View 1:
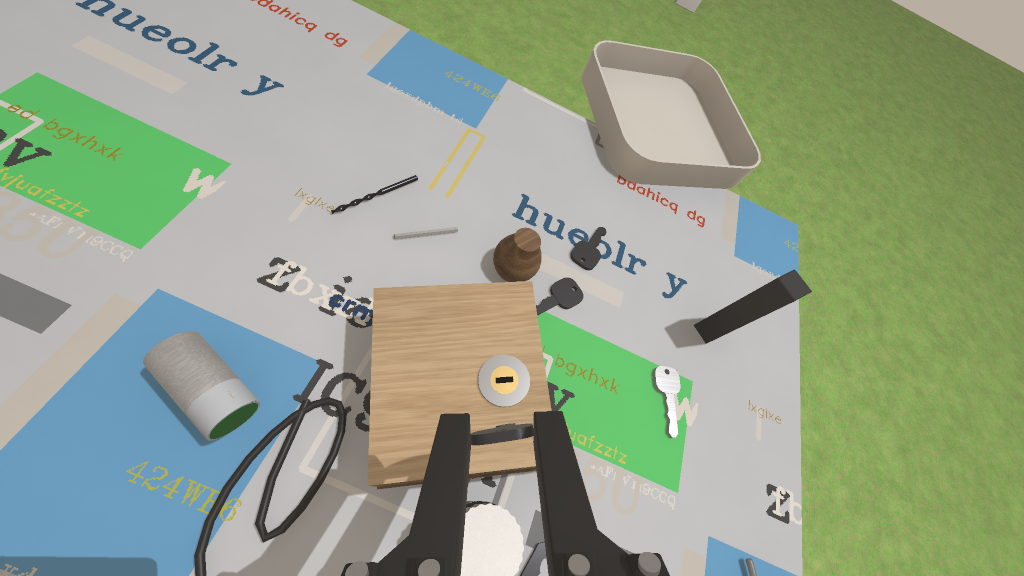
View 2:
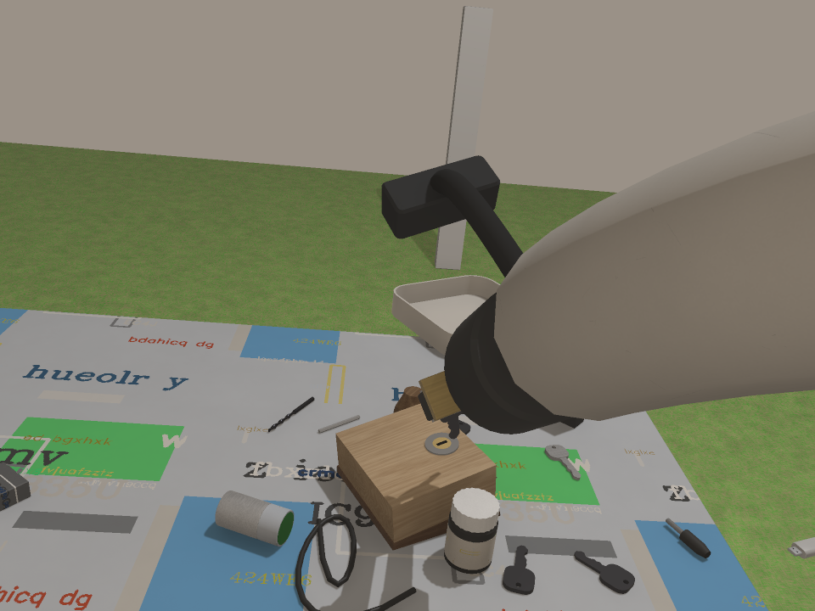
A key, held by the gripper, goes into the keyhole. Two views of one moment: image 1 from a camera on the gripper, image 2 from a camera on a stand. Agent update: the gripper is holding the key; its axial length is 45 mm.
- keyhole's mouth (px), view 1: [504, 379]
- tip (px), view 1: [506, 426]
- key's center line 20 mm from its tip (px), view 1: [504, 430]
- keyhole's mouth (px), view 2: [441, 443]
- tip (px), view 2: [454, 437]
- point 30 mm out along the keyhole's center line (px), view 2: [441, 411]
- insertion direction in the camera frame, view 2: [0.03, 0.89, 0.46]
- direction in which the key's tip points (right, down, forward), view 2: [0.10, 0.75, 0.66]
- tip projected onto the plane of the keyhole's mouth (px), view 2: [454, 463]
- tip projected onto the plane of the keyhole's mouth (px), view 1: [500, 433]
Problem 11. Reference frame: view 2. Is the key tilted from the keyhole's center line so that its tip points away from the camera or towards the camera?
away
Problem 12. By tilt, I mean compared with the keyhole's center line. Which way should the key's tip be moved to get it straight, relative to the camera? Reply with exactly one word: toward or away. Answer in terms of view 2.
toward
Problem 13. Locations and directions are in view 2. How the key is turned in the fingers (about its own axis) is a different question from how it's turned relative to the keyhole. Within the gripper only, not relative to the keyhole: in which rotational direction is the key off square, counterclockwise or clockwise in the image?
Counterclockwise
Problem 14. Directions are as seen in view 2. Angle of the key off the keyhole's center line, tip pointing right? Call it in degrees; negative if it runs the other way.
3
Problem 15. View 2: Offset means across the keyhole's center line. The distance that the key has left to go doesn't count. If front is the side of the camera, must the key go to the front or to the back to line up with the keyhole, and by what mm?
To the back, 24.5 mm.
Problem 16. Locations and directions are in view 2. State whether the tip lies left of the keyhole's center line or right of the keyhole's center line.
right
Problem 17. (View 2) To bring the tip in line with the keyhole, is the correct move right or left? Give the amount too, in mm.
9.4 mm left
